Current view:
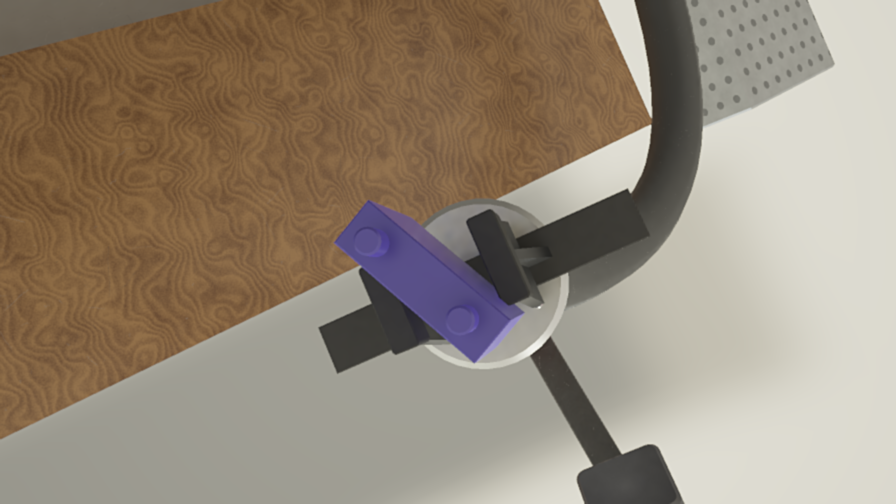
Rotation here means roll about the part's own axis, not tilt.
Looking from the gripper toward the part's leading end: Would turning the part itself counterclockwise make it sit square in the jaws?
Yes

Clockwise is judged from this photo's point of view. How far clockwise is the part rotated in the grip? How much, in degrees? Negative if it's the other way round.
-26.3

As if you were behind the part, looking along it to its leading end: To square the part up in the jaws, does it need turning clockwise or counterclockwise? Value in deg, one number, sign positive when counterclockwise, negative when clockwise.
+26.3

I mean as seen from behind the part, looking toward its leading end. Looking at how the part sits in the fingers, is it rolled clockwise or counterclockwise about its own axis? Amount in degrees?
Clockwise, 26.3°
